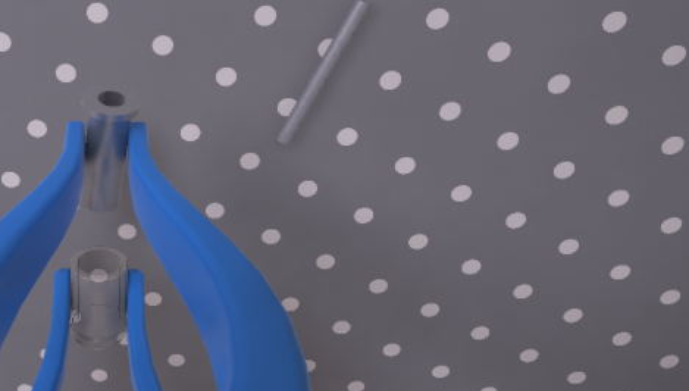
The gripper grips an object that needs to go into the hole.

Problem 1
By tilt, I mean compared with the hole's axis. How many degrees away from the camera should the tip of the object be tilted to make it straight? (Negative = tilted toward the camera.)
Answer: -10.0°
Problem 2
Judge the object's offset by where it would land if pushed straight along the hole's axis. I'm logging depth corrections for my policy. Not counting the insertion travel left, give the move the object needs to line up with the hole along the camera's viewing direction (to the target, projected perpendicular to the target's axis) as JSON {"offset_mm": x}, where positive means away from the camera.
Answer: {"offset_mm": -1.9}
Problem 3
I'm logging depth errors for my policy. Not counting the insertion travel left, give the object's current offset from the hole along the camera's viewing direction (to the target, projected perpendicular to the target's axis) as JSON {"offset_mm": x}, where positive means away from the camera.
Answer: {"offset_mm": 1.9}
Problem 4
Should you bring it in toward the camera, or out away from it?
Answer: In toward the camera
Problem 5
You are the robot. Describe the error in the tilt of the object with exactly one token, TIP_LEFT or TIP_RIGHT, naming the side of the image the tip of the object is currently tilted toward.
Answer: TIP_LEFT
